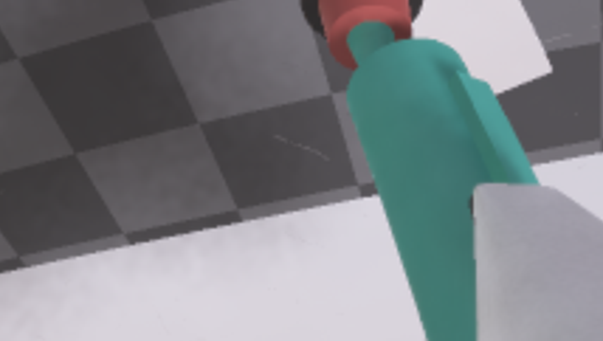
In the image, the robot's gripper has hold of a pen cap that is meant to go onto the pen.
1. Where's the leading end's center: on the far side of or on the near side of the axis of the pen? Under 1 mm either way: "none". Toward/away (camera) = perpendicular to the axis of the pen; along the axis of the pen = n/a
Far side

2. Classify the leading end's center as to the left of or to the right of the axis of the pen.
Right

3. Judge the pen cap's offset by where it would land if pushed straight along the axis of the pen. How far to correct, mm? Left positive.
4.2 mm

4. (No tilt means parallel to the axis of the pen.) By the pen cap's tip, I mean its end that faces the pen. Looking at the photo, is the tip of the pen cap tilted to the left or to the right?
To the left.
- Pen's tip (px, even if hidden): [376, 68]
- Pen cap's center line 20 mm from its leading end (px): [443, 173]
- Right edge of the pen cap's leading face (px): [465, 70]
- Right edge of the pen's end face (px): [390, 65]
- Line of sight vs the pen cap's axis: 43.0°
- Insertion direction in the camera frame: [0.00, -0.81, 0.59]
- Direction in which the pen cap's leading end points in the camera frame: [-0.13, -0.79, 0.61]
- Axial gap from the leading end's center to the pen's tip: 0.29 cm
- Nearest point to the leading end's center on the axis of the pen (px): [378, 79]
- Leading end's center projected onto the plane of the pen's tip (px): [404, 75]
